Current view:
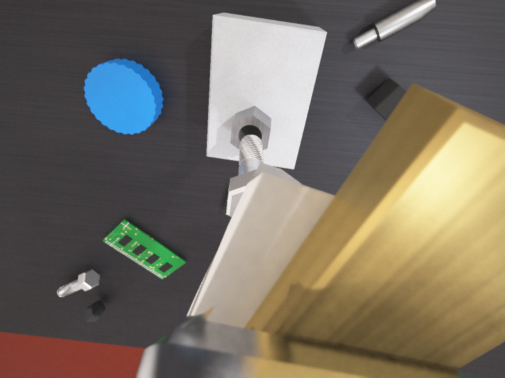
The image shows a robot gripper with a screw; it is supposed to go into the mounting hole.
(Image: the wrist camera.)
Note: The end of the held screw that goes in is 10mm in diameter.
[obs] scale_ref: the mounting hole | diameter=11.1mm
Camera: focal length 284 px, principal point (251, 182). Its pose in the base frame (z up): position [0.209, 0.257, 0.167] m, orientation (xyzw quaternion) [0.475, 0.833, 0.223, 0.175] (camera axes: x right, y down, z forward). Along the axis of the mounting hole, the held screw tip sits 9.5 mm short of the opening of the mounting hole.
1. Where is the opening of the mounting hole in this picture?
(250, 136)

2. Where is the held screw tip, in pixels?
(250, 144)

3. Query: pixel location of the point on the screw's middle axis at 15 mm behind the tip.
(251, 161)

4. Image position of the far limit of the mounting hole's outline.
(248, 146)

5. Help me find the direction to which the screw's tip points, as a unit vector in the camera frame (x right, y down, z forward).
[-0.01, -0.56, 0.83]

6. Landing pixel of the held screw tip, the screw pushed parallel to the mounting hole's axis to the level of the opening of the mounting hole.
(252, 135)

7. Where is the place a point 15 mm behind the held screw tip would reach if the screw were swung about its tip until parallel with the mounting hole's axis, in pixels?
(247, 160)

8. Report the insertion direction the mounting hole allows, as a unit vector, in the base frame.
[0.00, 0.00, -1.00]

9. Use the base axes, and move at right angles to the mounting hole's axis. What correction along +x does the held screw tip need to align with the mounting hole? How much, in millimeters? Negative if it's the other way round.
0.7

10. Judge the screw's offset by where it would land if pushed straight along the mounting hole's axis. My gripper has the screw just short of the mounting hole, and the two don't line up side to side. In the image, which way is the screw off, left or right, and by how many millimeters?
Right, 1.1 mm

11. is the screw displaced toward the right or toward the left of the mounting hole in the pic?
toward the right

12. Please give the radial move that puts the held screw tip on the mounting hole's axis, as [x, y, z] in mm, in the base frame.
[0.7, -0.9, 0.0]
